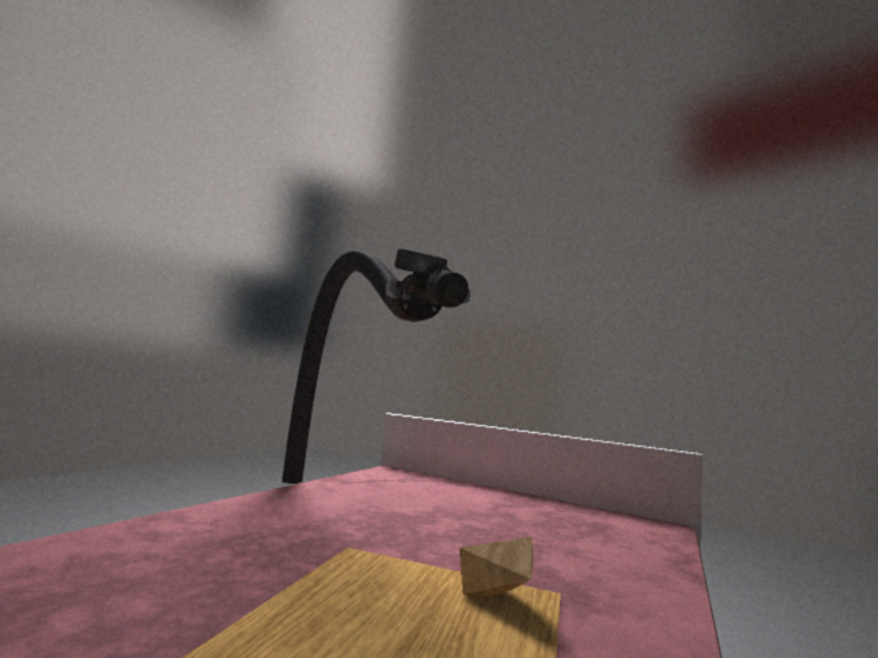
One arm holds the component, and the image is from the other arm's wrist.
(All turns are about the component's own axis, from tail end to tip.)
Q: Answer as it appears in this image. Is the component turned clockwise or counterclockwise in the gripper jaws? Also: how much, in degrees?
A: clockwise, 31 deg
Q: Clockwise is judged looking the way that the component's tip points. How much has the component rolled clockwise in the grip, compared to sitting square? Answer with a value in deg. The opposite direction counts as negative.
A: -31
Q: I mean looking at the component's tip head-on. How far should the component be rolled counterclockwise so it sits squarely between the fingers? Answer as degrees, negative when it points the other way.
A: 31
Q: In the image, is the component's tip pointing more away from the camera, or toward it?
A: toward
